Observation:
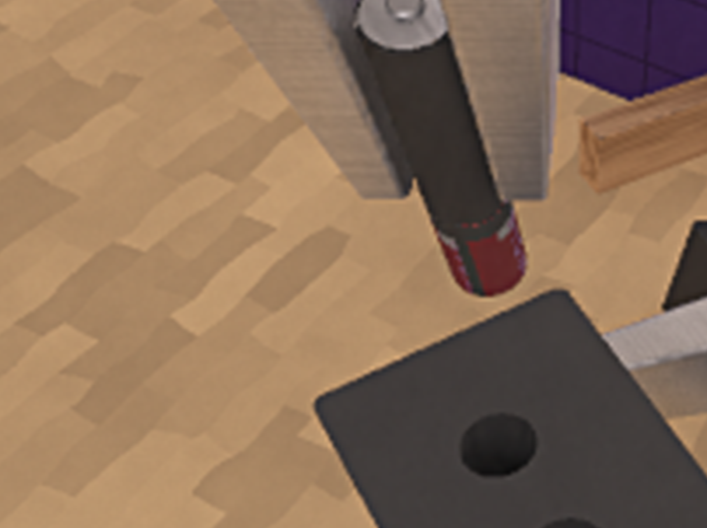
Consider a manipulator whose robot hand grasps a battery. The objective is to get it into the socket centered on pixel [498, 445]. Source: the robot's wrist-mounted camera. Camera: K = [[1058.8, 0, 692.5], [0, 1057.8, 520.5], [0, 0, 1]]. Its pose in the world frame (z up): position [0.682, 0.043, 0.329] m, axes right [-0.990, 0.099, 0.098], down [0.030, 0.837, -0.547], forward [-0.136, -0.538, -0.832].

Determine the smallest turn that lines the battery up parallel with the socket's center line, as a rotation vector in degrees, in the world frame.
[11, 0, -1]
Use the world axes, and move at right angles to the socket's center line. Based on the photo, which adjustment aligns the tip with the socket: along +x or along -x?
+x
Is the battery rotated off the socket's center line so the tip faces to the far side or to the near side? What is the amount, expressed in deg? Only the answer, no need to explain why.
far side, 11°
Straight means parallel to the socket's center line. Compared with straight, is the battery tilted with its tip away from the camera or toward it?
It's tilted with its tip away from the camera.
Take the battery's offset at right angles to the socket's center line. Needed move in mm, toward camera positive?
16.7 mm
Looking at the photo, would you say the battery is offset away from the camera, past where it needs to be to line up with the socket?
Yes
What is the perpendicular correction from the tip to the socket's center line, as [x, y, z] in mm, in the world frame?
[1.9, 17.5, -0.9]
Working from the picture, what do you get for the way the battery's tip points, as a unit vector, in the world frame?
[-0.12, -0.23, -0.97]
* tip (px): (489, 265)
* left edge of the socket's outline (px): (459, 455)
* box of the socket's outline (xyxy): [458, 413, 537, 477]
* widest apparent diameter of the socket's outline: 79 px
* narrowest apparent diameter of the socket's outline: 63 px
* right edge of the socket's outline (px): (536, 434)
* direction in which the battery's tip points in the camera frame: [0.00, 0.34, 0.94]
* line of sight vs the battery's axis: 35°
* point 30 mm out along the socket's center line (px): (453, 299)
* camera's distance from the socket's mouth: 15.3 cm
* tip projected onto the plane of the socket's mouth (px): (510, 348)
